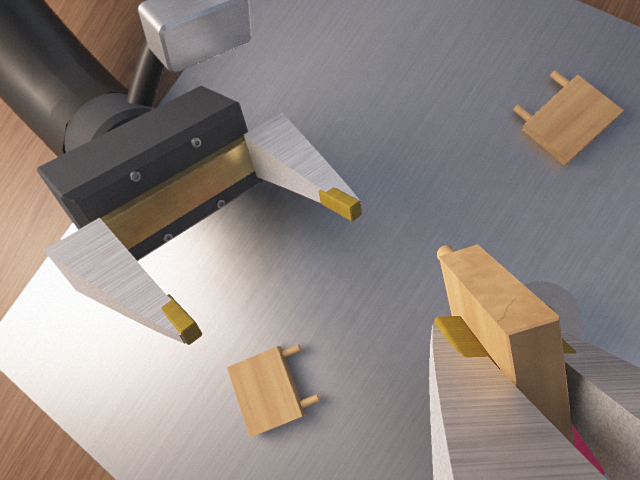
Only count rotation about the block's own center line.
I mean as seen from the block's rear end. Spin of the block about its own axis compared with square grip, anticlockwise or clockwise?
anticlockwise
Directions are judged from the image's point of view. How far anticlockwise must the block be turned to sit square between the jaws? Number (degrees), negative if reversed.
-17
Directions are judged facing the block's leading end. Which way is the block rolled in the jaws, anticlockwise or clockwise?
clockwise
